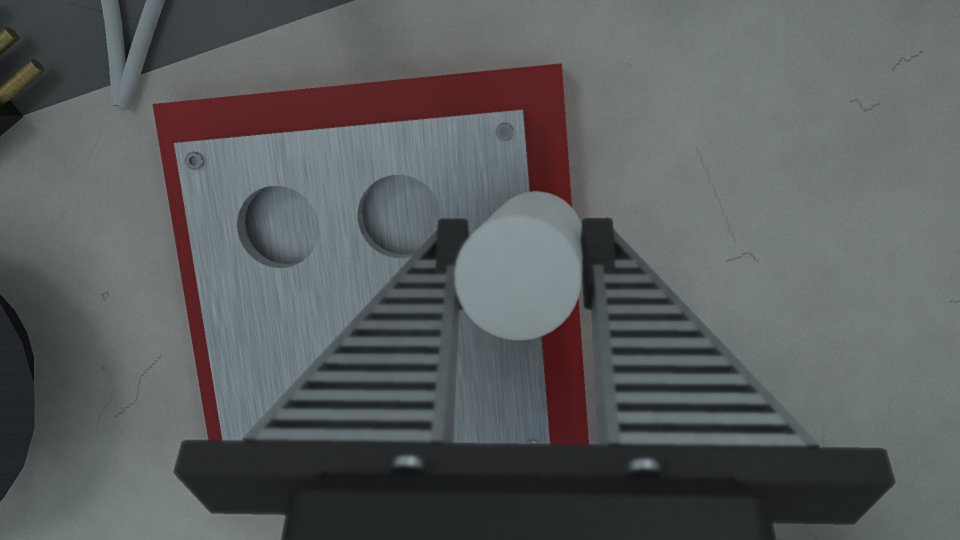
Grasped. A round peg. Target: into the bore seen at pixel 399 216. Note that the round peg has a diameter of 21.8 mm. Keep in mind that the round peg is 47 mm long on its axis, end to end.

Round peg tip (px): [536, 239]
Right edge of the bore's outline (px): [440, 217]
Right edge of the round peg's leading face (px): [583, 239]
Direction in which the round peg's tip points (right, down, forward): [0.14, -0.18, 0.97]

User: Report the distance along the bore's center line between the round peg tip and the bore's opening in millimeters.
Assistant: Unclear when looking along the axis: probably 27 to 51 mm. A look from the side would settle it.
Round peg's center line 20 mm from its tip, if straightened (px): [537, 253]
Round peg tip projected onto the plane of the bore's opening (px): [533, 215]

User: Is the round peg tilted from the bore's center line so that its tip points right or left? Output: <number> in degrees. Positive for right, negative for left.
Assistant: 5

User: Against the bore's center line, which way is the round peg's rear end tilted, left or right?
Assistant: Left
